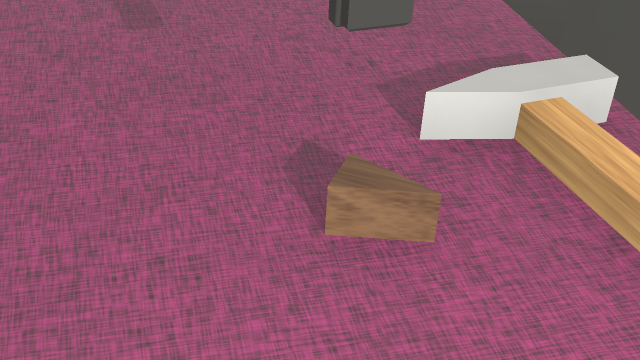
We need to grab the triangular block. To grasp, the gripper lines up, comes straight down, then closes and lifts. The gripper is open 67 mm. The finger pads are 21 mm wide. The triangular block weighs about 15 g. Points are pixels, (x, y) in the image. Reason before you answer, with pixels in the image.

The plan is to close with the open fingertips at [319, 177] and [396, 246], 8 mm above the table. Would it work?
Way in: clear.
The fingers overlap it by 22 mm from their tips.
Width at the pads: 40 mm
Once gripped, the pads press on it about 15° from head-on.
Weight: about 15 g
Center of mass: [370, 201], 6 mm horizontally from the middle of where it's gripped
The pads can hold that.
Answer: Yes.
